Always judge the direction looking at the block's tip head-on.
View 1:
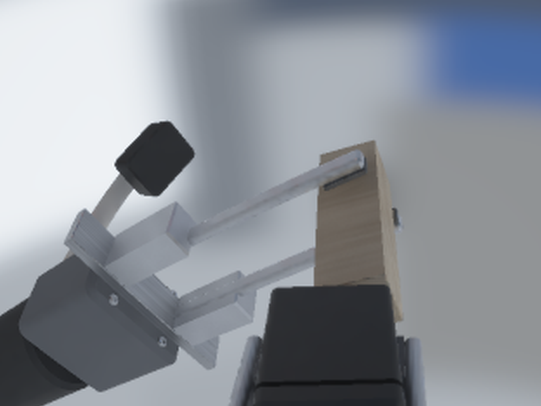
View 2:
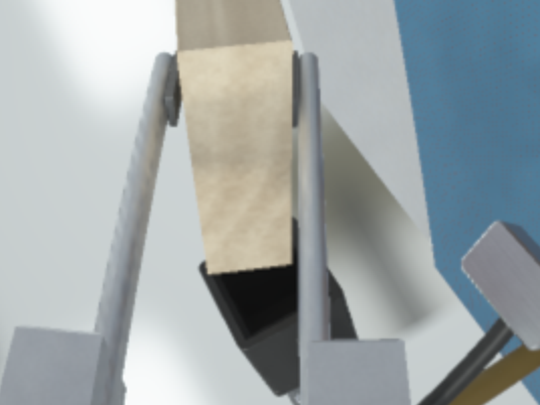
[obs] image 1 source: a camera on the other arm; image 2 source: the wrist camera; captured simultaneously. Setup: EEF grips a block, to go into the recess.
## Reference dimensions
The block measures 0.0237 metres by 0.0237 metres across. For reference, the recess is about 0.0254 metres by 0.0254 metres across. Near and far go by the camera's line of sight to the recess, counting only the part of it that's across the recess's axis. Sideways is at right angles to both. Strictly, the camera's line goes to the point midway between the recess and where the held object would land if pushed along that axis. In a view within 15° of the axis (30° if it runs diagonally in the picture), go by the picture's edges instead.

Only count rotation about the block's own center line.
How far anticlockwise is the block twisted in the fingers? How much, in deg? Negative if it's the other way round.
-10
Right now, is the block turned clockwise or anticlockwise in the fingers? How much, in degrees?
Clockwise, 10°
